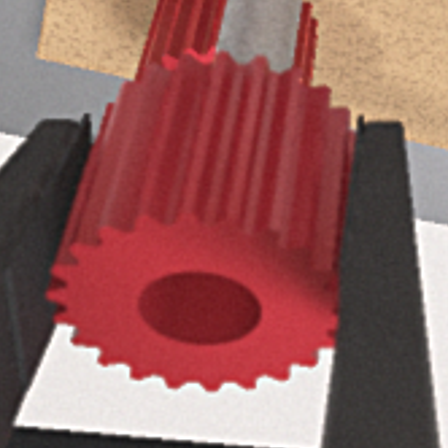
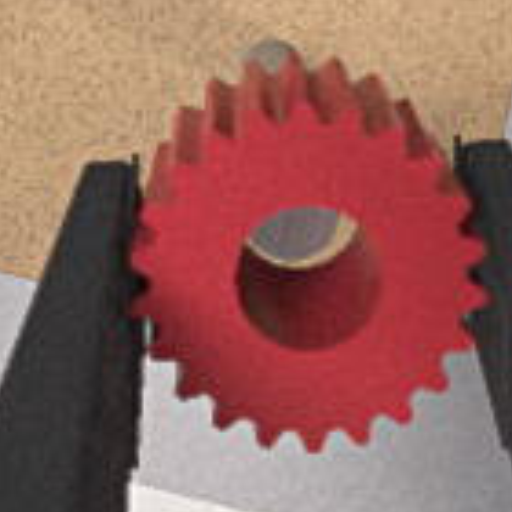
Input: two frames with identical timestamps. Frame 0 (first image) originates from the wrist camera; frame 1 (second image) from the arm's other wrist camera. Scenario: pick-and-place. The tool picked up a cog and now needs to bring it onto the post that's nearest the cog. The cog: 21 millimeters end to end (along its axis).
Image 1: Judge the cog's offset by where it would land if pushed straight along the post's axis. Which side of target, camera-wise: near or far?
Far.
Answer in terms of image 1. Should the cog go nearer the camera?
Yes
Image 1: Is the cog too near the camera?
No
